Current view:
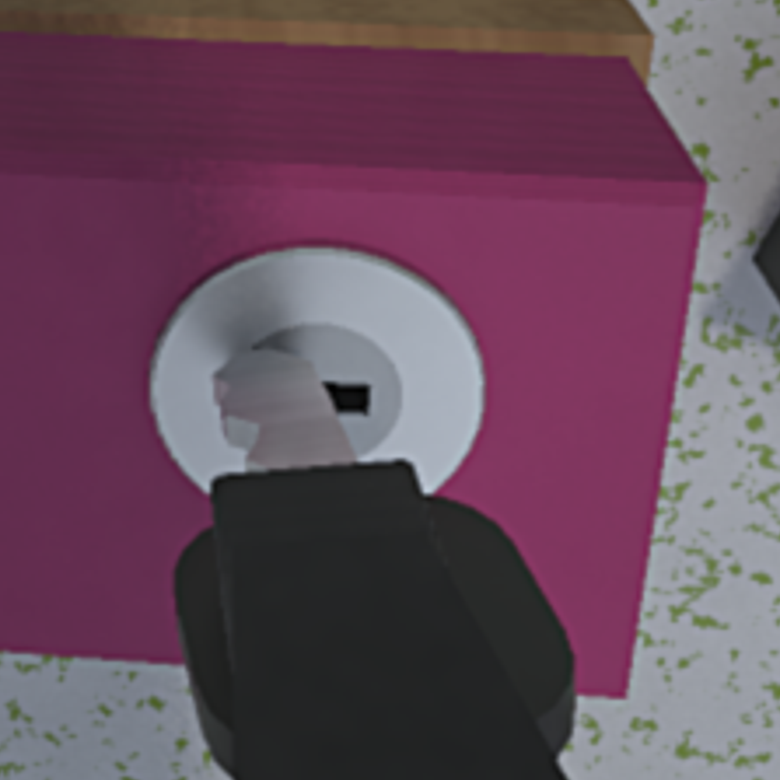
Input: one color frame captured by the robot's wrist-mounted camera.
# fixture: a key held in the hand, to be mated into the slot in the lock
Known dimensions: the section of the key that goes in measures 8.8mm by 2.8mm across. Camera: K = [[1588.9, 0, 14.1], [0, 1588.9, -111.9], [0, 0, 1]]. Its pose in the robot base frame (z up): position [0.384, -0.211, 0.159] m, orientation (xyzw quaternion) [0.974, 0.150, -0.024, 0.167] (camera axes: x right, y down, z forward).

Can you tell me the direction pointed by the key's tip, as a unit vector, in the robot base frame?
[-0.13, -0.13, -0.98]
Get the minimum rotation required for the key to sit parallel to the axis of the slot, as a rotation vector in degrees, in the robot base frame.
[8, -7, 0]
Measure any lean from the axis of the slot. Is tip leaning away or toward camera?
away
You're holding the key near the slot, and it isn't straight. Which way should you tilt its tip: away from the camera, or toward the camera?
toward
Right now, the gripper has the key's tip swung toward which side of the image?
Left
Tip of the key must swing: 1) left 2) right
2
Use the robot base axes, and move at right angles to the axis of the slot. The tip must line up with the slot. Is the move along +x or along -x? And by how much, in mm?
6 mm +x
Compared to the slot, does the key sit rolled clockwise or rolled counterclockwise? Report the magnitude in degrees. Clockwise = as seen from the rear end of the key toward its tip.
7.0° counterclockwise
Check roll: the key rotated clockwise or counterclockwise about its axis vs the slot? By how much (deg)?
7.0° counterclockwise
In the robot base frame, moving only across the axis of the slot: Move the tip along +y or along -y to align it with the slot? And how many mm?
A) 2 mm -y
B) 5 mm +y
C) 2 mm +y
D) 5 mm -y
A
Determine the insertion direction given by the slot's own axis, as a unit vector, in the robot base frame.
[0.00, 0.00, -1.00]
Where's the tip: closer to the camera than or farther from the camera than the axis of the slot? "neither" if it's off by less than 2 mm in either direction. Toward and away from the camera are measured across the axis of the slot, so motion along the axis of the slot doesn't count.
closer
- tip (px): (253, 364)
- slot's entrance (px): (316, 396)
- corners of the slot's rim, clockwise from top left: (263, 377), (371, 383), (369, 415), (261, 408)
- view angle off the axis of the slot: 36.3°
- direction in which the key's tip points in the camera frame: [-0.07, -0.23, 0.97]
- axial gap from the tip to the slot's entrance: 0 mm
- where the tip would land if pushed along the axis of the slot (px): (253, 361)
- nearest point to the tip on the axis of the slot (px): (316, 399)
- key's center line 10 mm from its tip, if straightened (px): (259, 438)
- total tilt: 10.7°
